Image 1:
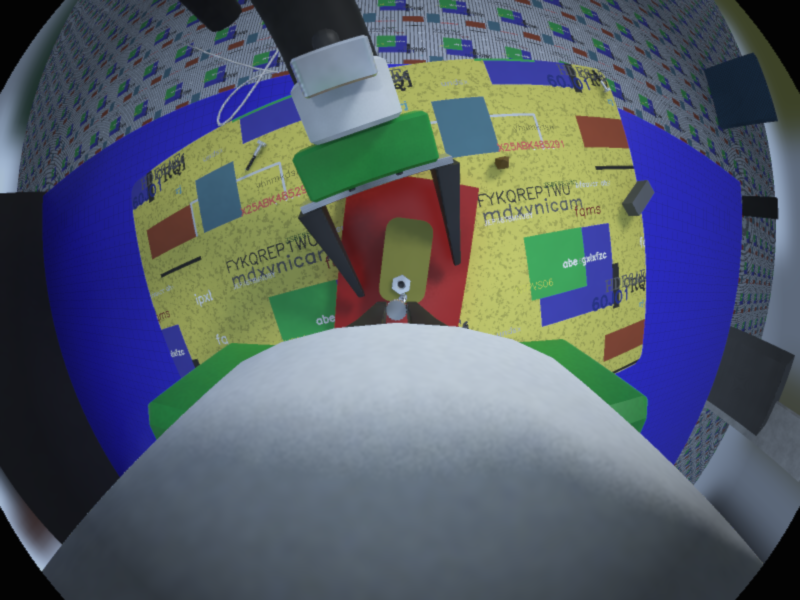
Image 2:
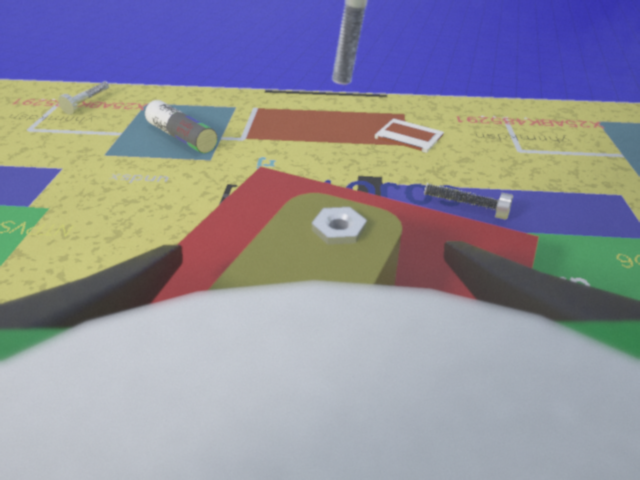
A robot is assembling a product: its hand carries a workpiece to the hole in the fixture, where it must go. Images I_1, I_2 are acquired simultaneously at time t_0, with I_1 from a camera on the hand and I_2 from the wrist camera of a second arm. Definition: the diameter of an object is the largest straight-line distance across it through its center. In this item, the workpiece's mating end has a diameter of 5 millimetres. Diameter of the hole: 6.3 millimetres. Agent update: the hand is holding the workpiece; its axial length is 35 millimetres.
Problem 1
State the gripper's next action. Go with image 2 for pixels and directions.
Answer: Tilt the workpiece's back end 8° left, pivoting on its tip. Shift the workpiece 1 mm right and 1 mm toward the camera. Then push it straight in.
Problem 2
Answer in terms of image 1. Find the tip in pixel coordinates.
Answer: (403, 296)
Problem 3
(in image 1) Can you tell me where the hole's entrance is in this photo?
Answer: (401, 284)
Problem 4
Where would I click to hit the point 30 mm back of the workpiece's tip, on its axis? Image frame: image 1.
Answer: (397, 308)
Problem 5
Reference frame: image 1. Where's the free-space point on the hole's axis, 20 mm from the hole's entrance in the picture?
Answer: (401, 289)
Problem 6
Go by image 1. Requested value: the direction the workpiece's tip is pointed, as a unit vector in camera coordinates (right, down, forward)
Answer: [0.13, -0.24, 0.96]
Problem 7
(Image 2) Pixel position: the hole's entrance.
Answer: (339, 221)
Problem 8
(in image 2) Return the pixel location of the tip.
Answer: (341, 80)
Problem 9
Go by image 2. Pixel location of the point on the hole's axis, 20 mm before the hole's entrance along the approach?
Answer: (341, 165)
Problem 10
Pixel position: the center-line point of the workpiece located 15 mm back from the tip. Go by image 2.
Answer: (352, 19)
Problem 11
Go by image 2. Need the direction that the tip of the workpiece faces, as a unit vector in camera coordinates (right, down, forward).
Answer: [-0.15, 0.74, 0.65]
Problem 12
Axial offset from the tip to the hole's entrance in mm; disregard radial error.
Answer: 44 mm
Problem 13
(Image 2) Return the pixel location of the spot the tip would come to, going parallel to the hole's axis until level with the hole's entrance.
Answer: (336, 220)
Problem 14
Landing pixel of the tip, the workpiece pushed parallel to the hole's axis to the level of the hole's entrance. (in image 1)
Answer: (402, 285)
